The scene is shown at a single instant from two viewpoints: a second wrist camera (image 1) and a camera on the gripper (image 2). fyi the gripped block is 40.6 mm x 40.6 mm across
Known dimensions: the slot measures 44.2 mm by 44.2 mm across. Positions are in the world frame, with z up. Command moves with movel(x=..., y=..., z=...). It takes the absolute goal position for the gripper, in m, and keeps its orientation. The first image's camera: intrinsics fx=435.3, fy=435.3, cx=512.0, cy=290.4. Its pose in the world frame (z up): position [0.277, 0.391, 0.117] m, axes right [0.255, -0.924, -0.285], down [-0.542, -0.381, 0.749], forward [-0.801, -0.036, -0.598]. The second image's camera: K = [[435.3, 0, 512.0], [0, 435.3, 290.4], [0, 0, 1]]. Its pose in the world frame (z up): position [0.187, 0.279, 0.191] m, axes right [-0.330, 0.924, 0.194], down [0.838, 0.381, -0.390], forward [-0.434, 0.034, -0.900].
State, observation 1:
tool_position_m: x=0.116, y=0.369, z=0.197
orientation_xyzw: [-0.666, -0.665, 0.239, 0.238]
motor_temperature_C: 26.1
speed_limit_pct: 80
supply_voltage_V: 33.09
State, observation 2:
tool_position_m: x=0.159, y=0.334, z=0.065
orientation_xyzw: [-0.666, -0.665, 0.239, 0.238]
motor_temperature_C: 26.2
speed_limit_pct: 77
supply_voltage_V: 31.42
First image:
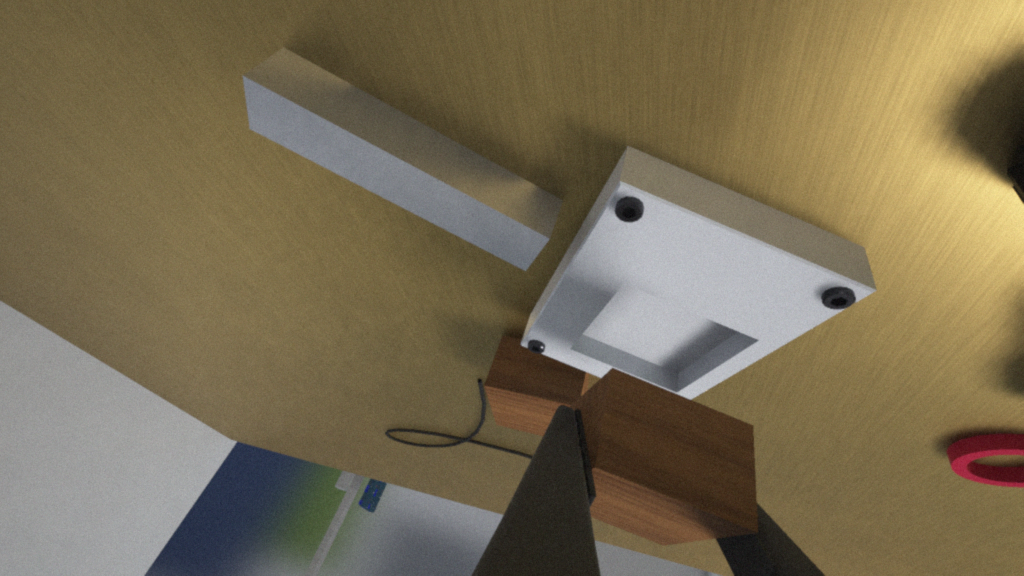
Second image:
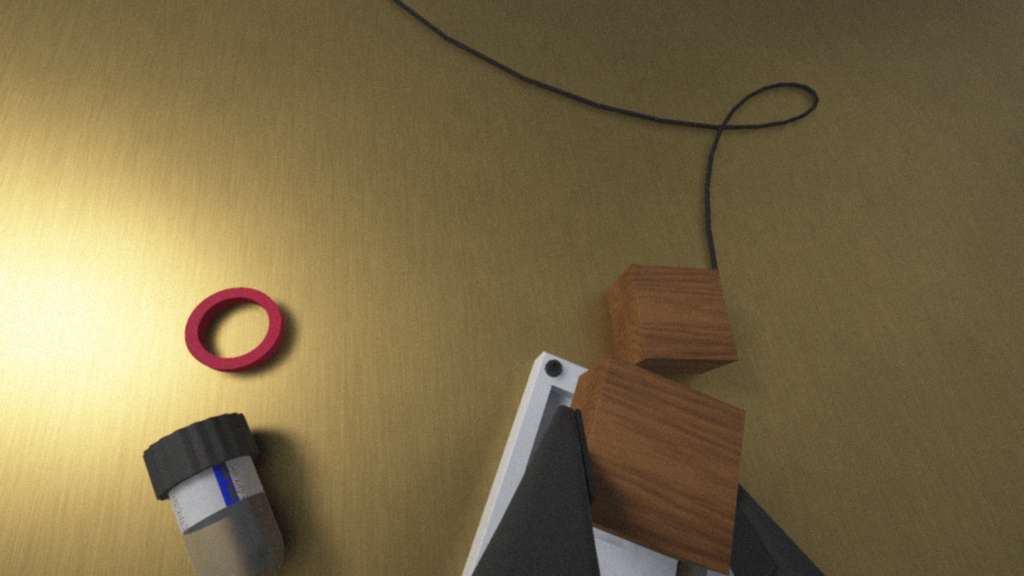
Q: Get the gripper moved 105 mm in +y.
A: movel(x=0.159, y=0.439, z=0.065)
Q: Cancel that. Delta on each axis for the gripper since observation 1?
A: x=0.043, y=-0.035, z=-0.132
